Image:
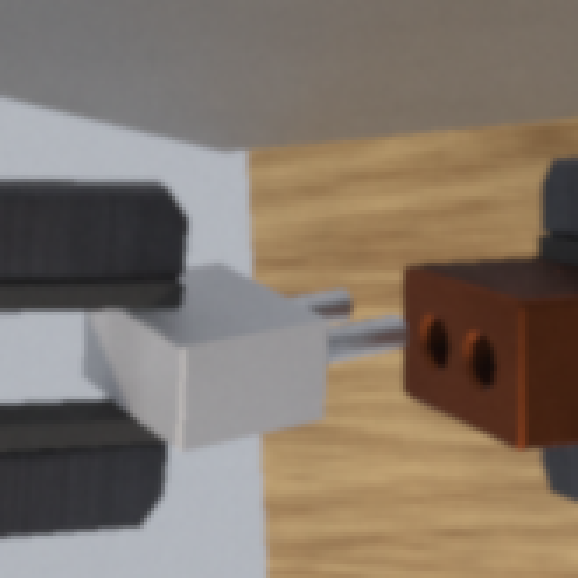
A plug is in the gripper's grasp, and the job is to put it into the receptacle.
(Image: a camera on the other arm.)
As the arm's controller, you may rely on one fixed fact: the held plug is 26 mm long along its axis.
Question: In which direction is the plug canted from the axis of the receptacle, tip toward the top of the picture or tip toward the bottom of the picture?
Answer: Up
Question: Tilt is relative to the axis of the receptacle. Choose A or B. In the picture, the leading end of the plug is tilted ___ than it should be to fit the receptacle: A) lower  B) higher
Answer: B
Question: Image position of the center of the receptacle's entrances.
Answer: (456,352)
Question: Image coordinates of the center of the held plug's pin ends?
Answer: (369,318)
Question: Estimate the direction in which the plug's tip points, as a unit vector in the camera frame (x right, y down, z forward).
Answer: [0.85, -0.04, 0.52]
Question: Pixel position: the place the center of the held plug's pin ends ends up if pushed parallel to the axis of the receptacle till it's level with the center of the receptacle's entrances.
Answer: (428,313)
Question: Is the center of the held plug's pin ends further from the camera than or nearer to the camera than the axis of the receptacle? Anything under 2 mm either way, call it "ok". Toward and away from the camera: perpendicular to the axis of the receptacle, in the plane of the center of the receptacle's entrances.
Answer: Further
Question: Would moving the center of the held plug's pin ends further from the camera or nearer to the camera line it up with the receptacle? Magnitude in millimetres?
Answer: 4 mm nearer
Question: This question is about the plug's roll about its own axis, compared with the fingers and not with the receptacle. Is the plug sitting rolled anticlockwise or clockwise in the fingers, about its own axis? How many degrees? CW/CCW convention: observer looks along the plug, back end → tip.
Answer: 1° clockwise
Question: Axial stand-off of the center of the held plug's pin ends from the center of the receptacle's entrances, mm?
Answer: 6 mm
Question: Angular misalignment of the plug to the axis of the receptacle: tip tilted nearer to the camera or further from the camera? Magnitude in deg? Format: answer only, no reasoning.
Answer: 10° further
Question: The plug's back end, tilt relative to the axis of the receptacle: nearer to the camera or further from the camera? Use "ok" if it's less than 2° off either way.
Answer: Nearer
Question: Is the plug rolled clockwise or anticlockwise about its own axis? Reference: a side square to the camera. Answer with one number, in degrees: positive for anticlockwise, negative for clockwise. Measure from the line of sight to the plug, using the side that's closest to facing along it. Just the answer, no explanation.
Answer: -25
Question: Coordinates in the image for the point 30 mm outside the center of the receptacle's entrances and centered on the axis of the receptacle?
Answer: (150,379)
